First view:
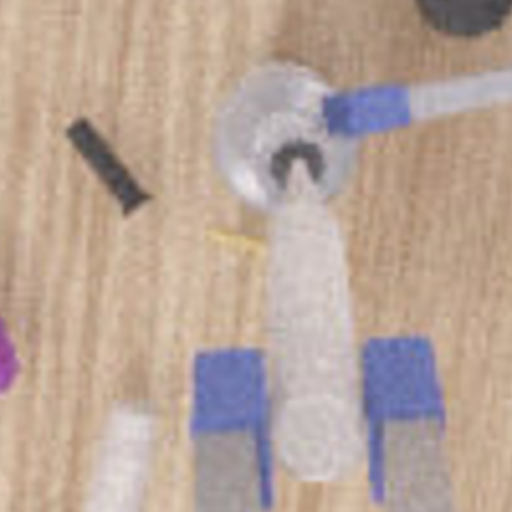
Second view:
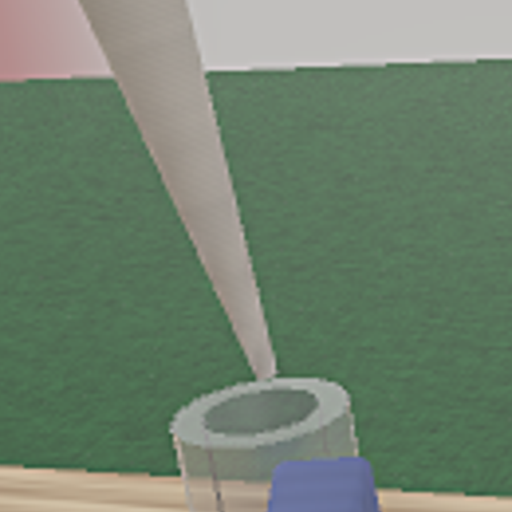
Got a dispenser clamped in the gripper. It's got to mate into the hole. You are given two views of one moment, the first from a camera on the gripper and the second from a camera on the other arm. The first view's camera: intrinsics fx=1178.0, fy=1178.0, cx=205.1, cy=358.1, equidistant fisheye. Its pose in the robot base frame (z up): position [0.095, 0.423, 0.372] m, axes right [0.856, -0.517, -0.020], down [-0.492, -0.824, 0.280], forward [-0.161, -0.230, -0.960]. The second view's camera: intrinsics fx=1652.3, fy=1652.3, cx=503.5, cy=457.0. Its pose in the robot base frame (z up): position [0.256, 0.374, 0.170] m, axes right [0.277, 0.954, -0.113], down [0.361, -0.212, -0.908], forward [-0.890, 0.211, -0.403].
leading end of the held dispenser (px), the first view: (298, 162)
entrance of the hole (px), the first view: (297, 166)
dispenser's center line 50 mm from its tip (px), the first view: (304, 244)
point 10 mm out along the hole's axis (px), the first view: (300, 172)
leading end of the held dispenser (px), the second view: (267, 376)
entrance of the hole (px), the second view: (260, 411)
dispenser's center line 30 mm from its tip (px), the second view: (168, 96)
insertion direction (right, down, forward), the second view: [0.11, 0.91, 0.40]
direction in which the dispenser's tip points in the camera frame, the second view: [0.28, 0.91, 0.32]
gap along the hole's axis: 4 mm
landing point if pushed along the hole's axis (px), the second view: (274, 410)
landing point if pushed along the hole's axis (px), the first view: (297, 160)

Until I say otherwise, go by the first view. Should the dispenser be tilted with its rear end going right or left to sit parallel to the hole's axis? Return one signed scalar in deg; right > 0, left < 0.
+2

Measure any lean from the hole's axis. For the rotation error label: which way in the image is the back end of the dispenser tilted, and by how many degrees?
Left, 2°

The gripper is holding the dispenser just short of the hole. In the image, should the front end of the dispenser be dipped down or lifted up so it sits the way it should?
down

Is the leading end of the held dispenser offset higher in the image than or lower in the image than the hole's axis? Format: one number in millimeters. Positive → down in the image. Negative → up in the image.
-1

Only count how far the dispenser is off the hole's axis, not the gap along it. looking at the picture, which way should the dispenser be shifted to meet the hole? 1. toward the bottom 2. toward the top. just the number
1

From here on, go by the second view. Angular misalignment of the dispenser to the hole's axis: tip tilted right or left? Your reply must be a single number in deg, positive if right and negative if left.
+9

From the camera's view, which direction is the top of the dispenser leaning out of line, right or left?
Left
